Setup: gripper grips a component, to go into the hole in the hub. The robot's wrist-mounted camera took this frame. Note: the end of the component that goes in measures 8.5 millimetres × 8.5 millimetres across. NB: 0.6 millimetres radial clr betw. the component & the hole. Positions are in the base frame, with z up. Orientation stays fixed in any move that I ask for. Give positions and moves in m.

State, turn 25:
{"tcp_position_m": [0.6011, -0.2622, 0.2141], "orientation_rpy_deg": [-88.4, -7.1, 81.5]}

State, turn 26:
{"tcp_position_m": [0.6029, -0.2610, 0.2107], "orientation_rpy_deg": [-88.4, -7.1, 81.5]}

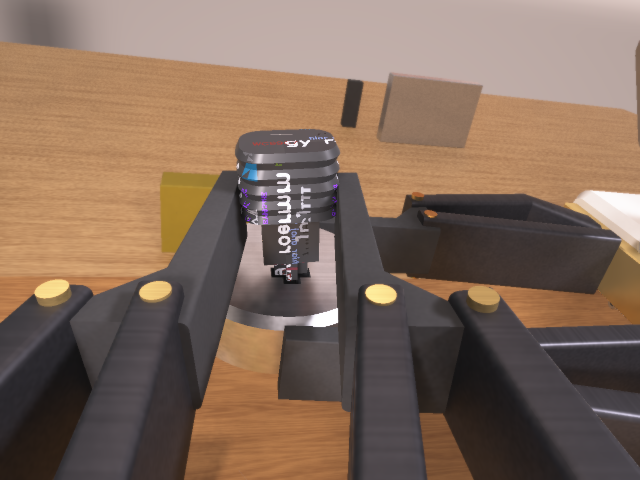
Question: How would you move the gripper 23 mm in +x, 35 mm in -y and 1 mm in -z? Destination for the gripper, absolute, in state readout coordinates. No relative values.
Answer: [0.6259, -0.2960, 0.2097]

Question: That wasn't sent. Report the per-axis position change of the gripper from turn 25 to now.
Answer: [0.0018, 0.0012, -0.0034]
